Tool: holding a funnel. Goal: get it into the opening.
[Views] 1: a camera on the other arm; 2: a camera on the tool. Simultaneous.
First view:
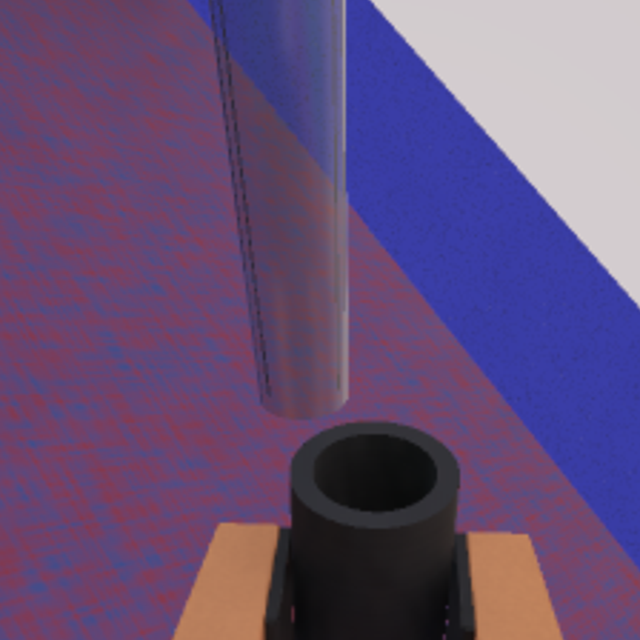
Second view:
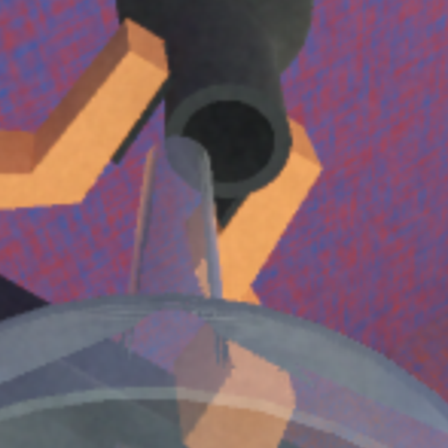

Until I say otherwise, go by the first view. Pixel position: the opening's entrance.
[374, 471]

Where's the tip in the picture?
[303, 395]

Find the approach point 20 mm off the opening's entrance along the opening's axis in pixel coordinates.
[380, 306]

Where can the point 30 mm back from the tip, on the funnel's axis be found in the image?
[282, 87]

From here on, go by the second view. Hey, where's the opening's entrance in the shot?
[227, 142]

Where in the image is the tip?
[177, 165]

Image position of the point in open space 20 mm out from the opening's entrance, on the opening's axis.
[235, 218]

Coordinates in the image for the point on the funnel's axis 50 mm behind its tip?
[172, 411]

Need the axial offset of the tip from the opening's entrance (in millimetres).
11 mm

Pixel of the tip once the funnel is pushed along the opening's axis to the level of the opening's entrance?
[177, 127]

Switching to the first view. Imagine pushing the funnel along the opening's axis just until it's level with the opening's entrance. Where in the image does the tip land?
[305, 481]

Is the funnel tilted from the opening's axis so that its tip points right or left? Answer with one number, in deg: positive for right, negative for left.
2

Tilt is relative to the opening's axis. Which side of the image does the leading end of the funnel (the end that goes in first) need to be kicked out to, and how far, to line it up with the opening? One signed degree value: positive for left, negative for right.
2°

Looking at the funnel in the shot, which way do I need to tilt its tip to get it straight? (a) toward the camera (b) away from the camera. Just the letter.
b

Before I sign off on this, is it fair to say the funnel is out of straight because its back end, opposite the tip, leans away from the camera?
Yes

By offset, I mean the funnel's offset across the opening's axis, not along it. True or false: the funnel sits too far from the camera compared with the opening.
False

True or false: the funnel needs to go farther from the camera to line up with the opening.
True
